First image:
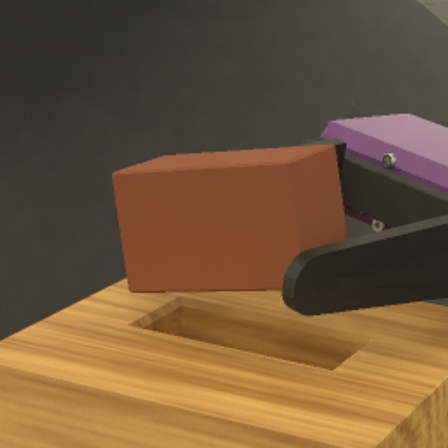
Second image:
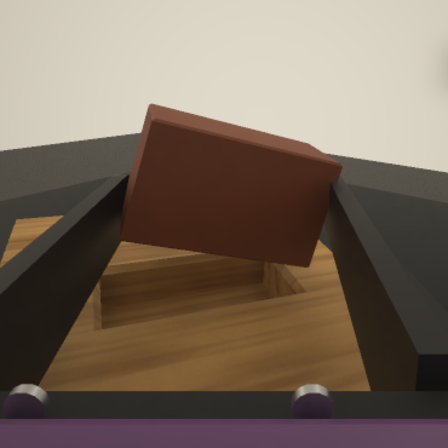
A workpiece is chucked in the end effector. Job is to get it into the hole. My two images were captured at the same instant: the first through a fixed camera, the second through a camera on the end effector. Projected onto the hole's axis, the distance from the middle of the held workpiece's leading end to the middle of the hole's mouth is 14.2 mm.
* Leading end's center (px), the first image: [239, 280]
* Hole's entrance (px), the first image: [251, 331]
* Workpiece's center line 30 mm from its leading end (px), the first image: [224, 173]
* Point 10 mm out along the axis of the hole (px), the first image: [254, 296]
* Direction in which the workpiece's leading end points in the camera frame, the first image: [0.14, 0.99, 0.06]
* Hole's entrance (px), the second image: [198, 279]
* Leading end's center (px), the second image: [213, 236]
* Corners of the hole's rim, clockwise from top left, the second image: [99, 270], [265, 248], [298, 289], [102, 324]
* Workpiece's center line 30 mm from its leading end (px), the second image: [240, 146]
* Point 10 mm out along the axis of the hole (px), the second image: [199, 251]
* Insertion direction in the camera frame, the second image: [-0.08, 0.98, 0.21]
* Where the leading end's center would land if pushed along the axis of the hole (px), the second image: [210, 276]
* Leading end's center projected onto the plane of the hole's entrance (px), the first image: [236, 329]
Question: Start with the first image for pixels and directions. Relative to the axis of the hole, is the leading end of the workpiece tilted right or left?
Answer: Right
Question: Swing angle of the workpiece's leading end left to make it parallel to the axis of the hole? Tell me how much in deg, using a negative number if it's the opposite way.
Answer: 12
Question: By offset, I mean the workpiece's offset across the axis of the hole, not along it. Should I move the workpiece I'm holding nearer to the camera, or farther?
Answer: I should move it nearer.
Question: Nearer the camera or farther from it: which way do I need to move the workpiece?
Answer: Nearer the camera.
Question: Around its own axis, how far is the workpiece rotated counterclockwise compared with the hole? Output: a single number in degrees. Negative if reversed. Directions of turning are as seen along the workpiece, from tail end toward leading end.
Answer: -6
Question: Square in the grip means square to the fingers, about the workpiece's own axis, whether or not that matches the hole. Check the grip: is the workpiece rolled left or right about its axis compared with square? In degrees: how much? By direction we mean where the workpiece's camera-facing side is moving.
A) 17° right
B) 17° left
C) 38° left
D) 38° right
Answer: A
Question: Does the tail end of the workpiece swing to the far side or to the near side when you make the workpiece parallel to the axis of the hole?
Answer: Near side
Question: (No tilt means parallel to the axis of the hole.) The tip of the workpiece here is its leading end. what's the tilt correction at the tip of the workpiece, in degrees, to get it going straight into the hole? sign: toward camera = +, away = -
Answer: -6°
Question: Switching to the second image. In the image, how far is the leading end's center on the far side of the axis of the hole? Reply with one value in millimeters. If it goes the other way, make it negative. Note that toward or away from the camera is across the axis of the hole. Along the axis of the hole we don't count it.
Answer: 1.9
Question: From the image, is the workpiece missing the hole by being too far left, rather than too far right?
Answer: No
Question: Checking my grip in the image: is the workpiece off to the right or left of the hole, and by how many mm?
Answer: Right, 4.0 mm
